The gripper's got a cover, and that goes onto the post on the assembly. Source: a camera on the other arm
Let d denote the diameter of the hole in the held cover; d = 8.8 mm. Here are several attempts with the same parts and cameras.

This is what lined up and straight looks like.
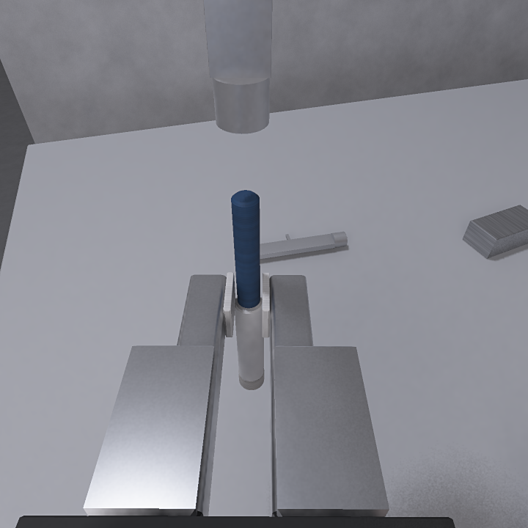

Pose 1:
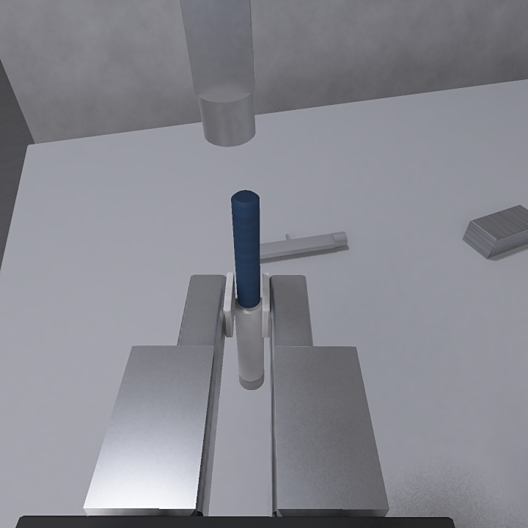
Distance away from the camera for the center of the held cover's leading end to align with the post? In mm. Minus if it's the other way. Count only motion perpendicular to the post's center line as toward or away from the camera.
-1

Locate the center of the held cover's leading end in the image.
[230, 133]

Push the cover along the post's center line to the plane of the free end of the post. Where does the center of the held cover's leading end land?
[233, 193]

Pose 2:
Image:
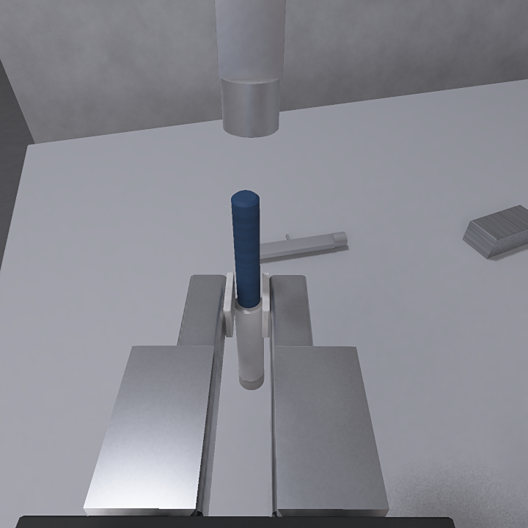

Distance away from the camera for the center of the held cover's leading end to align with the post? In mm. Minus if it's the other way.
6

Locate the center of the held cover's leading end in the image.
[250, 128]

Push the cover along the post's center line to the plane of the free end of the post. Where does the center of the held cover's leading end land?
[252, 207]

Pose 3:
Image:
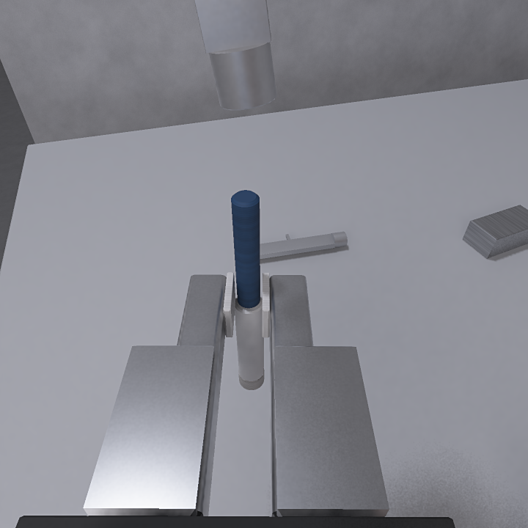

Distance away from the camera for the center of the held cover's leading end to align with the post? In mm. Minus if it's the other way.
4

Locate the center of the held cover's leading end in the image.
[248, 100]

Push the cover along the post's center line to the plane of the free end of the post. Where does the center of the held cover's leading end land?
[251, 204]

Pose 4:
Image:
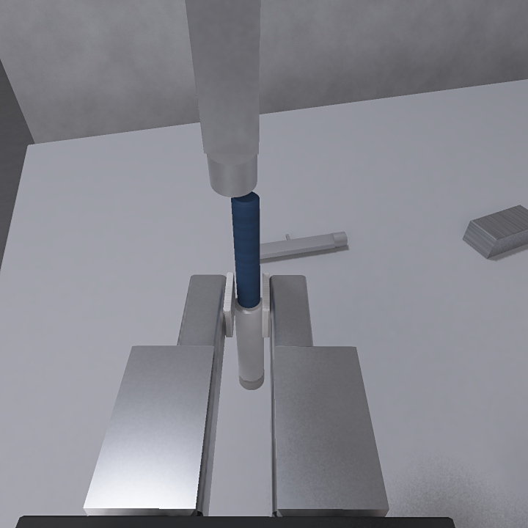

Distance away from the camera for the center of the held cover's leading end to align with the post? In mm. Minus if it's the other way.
-1

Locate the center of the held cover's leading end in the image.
[233, 181]

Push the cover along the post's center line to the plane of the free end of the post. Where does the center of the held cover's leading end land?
[234, 193]

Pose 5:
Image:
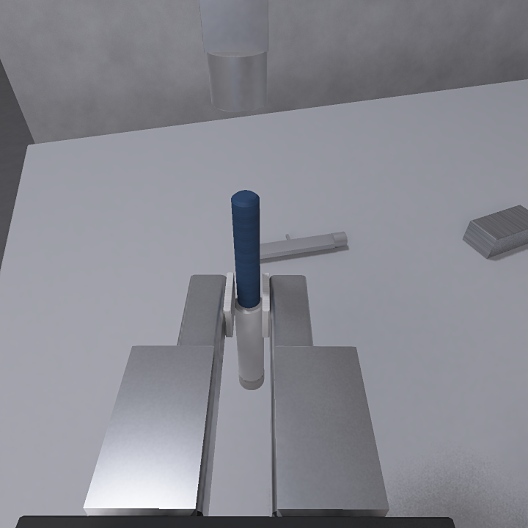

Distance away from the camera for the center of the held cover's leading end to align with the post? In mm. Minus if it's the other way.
1

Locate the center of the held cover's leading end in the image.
[239, 102]

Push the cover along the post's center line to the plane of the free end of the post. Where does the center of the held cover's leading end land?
[243, 198]

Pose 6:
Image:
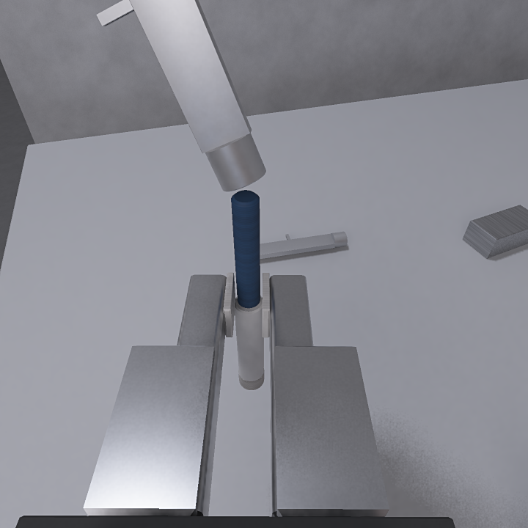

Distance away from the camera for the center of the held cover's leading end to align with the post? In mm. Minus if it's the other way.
0

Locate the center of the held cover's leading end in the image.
[244, 180]

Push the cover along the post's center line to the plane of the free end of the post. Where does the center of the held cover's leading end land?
[245, 196]

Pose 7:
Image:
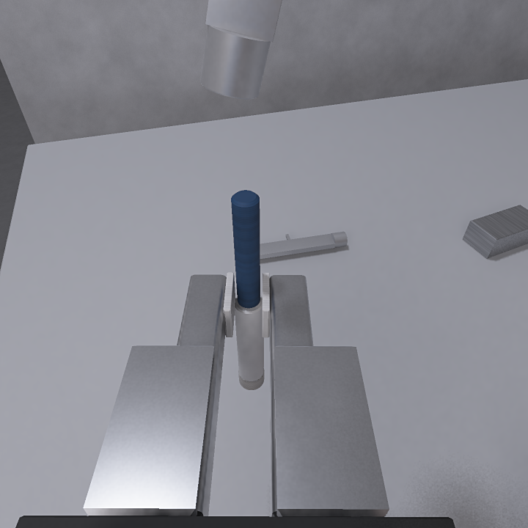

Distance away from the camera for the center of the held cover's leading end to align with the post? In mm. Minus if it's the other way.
5

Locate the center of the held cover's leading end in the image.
[229, 89]

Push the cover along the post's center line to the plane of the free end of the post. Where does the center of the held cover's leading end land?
[236, 207]
